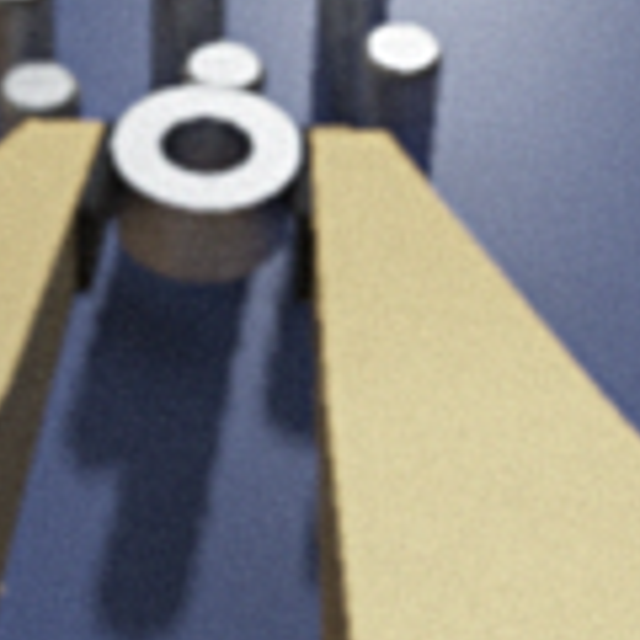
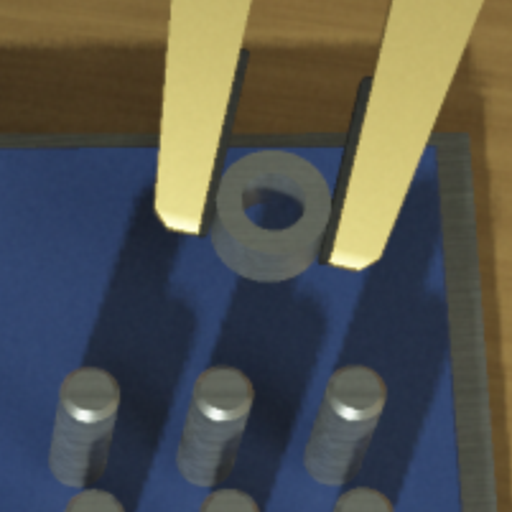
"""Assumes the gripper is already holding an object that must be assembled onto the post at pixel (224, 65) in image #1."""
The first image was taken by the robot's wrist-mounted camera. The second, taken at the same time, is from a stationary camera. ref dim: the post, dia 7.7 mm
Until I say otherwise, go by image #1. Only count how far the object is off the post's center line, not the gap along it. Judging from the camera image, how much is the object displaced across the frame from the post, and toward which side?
1.4 mm toward the left

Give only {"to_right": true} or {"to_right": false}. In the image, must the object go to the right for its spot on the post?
{"to_right": true}

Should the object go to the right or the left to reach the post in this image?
The right

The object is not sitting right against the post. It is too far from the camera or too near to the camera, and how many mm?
Too near to the camera, by 22.7 mm.

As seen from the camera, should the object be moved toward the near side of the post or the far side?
far
